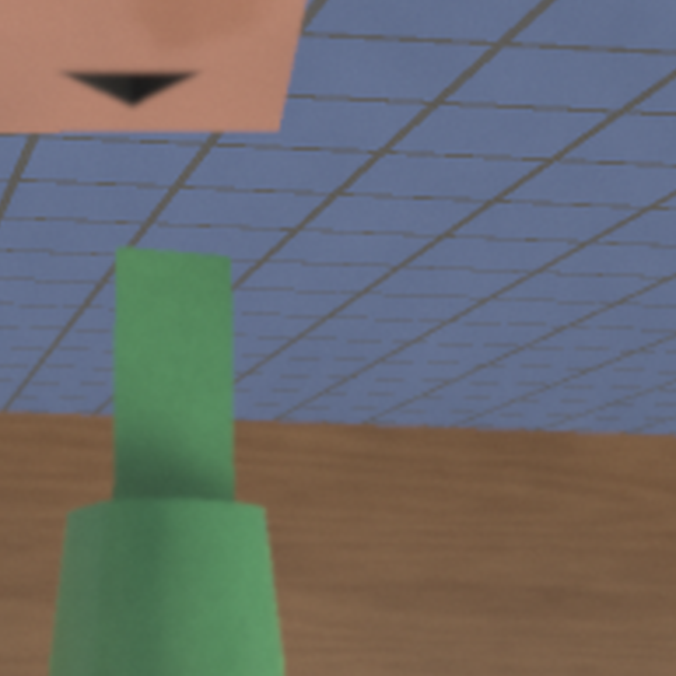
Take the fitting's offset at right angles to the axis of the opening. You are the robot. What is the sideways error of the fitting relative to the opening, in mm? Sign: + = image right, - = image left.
+2.0 mm
